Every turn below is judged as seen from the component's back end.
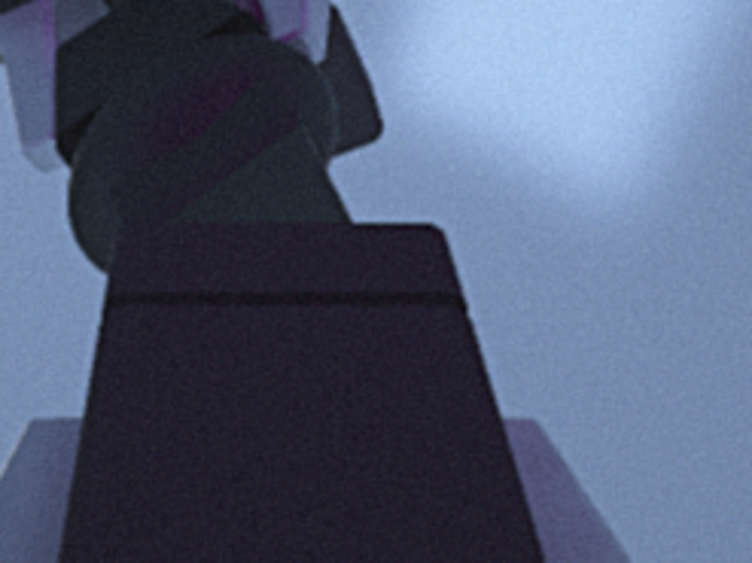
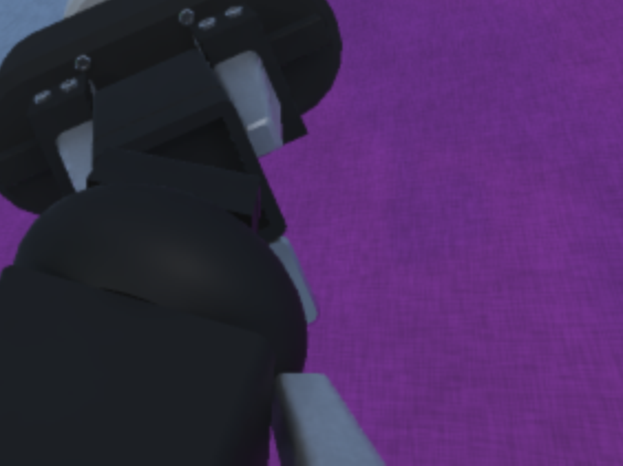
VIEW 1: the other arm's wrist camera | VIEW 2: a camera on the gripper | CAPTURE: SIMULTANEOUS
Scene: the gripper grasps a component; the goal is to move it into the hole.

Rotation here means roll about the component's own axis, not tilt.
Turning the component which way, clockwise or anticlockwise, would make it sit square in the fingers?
clockwise
